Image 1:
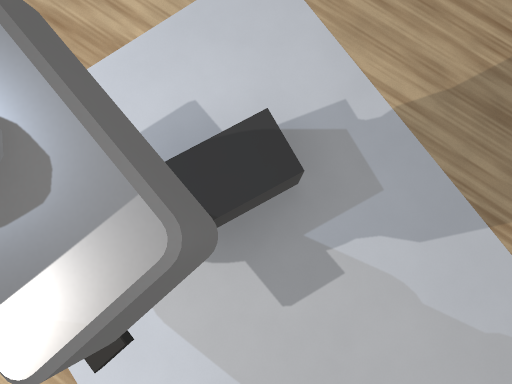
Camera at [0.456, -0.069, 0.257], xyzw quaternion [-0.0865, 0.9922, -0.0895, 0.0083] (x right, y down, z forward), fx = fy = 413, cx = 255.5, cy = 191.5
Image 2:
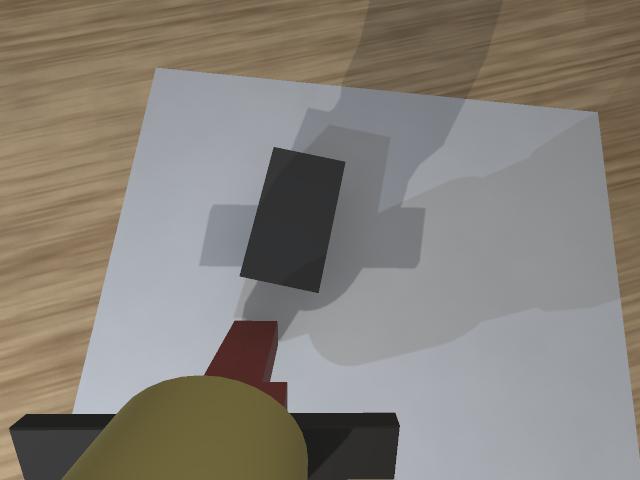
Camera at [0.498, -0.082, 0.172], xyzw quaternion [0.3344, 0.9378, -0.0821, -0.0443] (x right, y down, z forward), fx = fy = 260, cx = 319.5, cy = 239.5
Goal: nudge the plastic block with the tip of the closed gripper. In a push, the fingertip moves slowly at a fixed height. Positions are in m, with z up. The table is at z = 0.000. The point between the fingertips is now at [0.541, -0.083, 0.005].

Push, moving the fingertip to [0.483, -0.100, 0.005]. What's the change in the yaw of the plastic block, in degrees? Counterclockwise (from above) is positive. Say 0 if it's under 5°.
17

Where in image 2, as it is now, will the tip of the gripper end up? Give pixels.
[313, 251]

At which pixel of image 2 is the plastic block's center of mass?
[297, 224]

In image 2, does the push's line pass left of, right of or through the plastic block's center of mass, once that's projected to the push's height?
Right of it

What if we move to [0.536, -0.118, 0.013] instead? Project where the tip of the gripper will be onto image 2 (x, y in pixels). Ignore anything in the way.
[226, 282]
